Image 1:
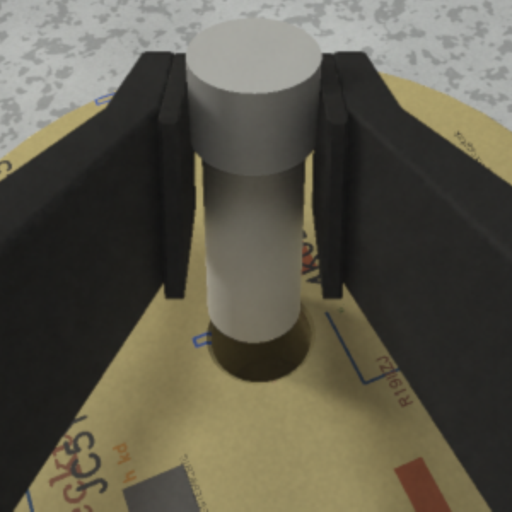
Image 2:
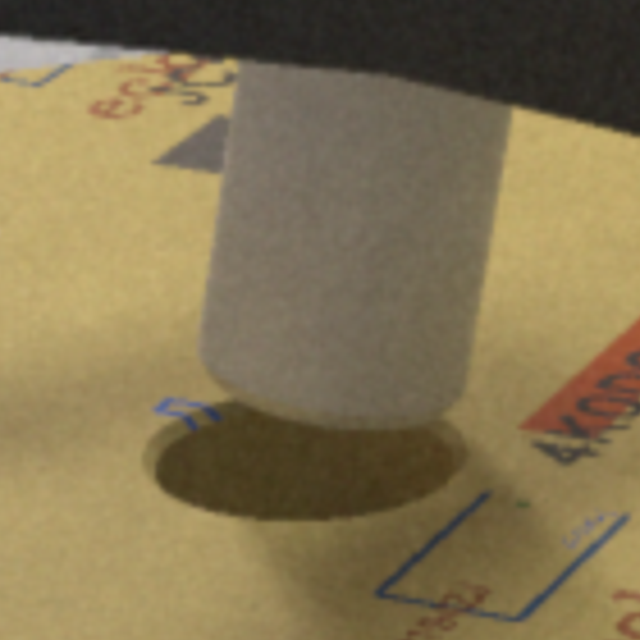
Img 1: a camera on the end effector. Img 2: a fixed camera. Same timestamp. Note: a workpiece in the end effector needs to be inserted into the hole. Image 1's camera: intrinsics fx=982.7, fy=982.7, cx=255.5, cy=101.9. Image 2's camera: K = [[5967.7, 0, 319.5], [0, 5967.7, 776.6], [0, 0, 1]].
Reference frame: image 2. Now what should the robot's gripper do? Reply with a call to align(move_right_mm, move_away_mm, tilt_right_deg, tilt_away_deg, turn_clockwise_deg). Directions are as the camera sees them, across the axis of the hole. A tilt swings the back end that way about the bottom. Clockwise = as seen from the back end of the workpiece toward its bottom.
align(-1.3, -2.2, -10, -3, 0)
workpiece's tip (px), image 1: (254, 310)
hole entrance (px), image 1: (260, 334)
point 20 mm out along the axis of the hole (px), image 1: (249, 255)
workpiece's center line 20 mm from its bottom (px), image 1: (253, 209)
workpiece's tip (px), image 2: (328, 384)
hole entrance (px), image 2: (304, 454)
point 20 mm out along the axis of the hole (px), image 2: (293, 72)
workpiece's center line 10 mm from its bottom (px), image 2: (358, 193)
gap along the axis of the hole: 2.8 mm
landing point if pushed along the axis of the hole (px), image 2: (330, 436)
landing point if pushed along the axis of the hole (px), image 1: (255, 320)

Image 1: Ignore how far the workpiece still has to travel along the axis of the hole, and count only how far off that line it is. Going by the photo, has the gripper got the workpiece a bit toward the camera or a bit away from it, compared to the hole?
A bit away from the camera, 2.5 mm.

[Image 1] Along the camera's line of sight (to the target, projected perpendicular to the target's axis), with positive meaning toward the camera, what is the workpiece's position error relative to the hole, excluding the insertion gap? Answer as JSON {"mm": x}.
{"mm": -2.5}
